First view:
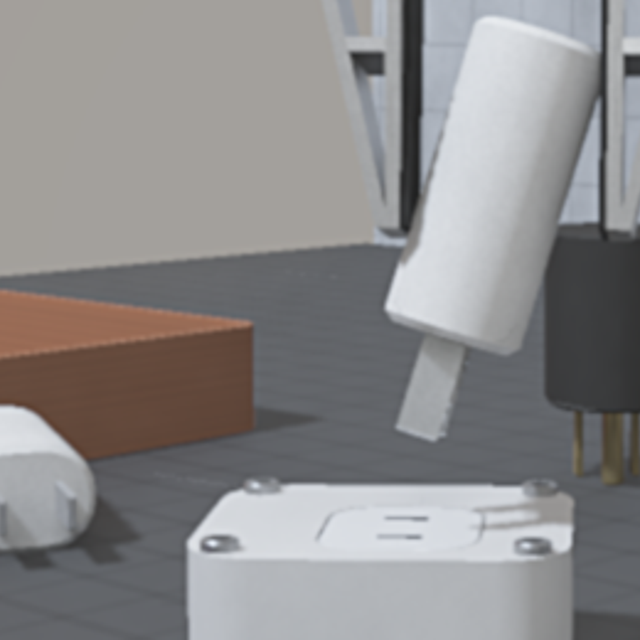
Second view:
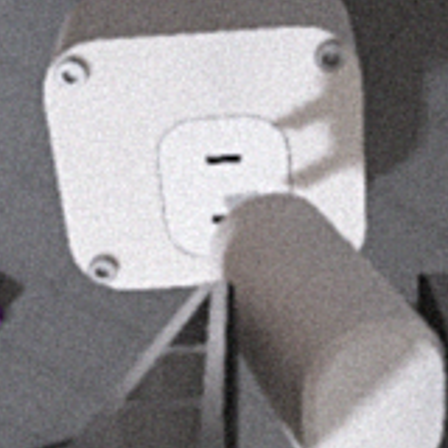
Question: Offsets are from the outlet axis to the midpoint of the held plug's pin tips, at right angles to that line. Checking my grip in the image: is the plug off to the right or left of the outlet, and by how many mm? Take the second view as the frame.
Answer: Right, 2.7 mm
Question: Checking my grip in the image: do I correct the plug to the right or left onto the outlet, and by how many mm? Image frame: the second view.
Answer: Left, 2.7 mm
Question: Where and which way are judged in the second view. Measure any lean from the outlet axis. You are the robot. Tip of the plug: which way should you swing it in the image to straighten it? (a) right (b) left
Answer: a
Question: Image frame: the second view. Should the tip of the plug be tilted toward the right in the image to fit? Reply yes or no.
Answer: yes
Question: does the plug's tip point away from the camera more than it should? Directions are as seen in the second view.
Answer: yes
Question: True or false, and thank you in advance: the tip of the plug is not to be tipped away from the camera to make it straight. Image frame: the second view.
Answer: True
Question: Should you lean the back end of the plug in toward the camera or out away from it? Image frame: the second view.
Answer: away
